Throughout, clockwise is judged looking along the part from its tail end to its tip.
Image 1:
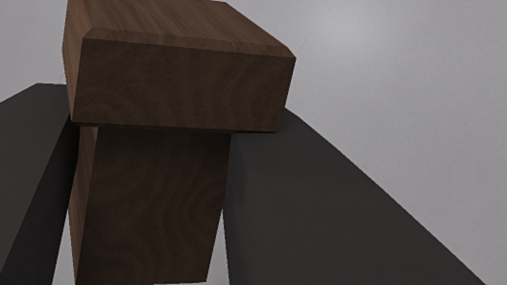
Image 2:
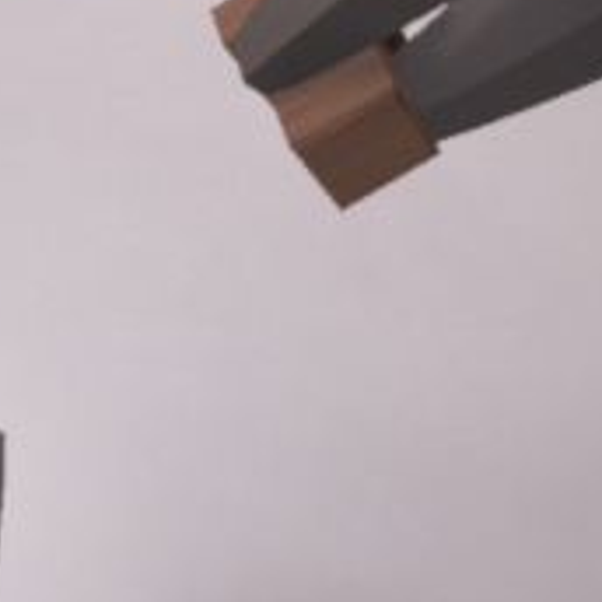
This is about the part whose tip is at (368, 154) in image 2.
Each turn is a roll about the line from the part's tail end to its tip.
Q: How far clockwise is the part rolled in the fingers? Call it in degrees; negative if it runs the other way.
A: -13

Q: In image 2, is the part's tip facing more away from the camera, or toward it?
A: Toward

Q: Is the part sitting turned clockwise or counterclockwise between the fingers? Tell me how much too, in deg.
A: 13° counterclockwise
